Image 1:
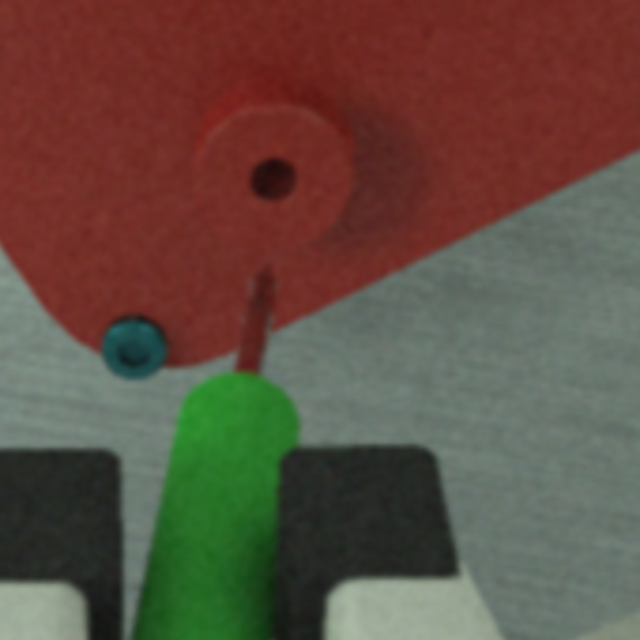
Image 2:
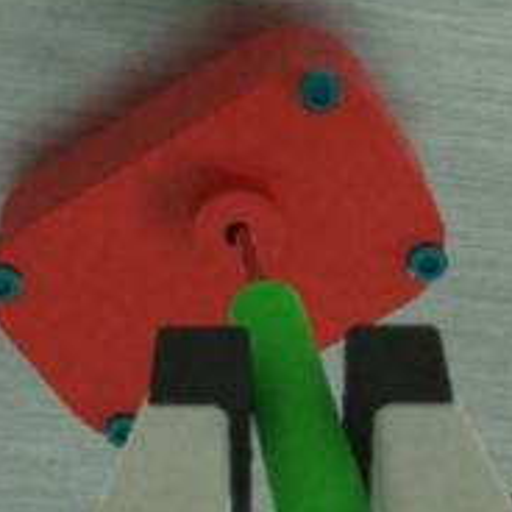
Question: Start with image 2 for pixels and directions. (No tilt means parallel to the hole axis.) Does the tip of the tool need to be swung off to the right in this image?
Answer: Yes.
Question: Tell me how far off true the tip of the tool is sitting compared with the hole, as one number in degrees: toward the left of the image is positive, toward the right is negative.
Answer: 4°
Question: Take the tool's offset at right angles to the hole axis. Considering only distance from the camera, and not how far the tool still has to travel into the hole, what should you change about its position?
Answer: Move it farther from the camera
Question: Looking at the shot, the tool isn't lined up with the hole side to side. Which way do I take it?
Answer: Left
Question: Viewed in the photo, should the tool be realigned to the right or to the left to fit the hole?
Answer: Left
